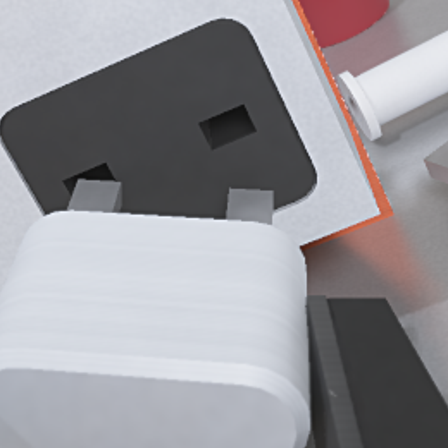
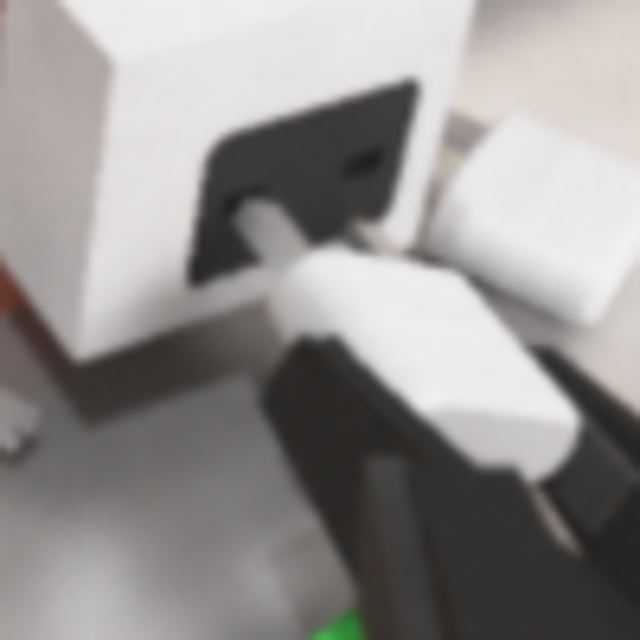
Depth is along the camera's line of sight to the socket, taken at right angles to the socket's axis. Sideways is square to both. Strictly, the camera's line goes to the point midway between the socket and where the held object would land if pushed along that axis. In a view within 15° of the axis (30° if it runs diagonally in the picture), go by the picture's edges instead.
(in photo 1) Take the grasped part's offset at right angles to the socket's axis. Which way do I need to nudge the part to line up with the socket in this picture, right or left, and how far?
Left, 2.3 mm

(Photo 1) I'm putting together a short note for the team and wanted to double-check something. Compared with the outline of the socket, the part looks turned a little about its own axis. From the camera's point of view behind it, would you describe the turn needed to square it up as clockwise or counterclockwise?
Counterclockwise

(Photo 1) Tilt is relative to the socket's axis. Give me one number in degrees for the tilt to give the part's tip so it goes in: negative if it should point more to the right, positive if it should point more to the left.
+6°

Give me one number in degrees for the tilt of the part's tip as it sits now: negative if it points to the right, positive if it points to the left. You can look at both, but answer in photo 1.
-6°

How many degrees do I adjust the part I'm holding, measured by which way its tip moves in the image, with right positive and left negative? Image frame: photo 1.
-6°

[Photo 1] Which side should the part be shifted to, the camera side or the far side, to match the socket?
The camera side, 5.1 mm.

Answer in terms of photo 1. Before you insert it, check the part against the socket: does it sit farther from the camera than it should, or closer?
Farther
